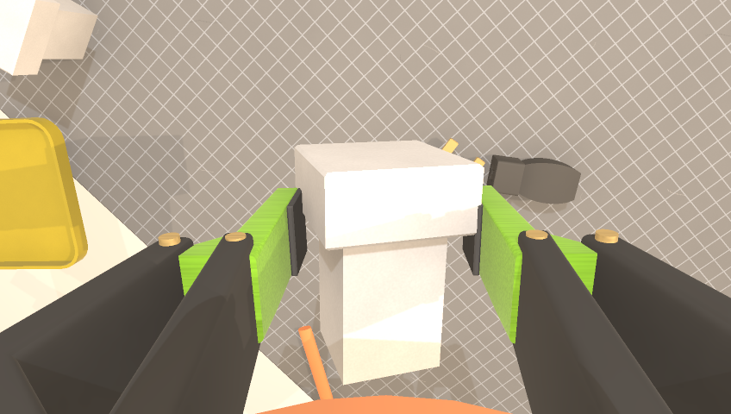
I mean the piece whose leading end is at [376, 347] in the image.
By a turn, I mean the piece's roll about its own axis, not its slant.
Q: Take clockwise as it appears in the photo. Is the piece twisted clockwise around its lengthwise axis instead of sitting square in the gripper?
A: No
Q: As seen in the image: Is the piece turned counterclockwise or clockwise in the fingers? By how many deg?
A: 20° counterclockwise
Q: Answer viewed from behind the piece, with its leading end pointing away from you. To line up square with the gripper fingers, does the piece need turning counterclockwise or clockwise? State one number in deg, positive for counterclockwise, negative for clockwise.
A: -20
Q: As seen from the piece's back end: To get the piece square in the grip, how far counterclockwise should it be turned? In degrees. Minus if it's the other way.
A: -20
